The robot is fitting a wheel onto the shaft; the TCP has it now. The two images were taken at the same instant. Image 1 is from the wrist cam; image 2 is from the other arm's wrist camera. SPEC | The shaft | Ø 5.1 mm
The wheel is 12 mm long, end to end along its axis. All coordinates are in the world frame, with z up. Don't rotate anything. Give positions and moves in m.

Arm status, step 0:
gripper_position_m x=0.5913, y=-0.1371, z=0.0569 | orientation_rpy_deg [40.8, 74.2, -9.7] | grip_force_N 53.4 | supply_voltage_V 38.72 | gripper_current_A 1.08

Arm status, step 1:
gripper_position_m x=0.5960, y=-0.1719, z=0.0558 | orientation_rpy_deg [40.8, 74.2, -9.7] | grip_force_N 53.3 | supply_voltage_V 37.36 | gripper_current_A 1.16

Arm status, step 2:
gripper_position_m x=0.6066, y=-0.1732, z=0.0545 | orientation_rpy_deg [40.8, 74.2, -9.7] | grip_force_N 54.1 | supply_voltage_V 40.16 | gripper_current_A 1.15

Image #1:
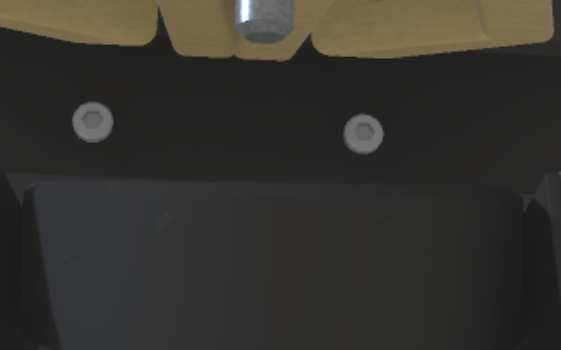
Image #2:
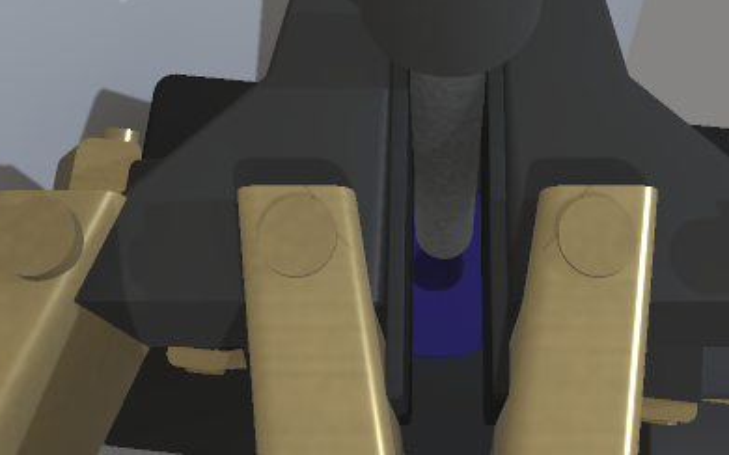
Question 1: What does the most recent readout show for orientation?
[40.8, 74.2, -9.7]
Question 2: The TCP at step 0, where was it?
x=0.5913, y=-0.1371, z=0.0569
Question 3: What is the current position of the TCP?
x=0.6066, y=-0.1732, z=0.0545
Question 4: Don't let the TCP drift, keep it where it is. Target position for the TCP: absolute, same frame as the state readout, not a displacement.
x=0.6066, y=-0.1732, z=0.0545
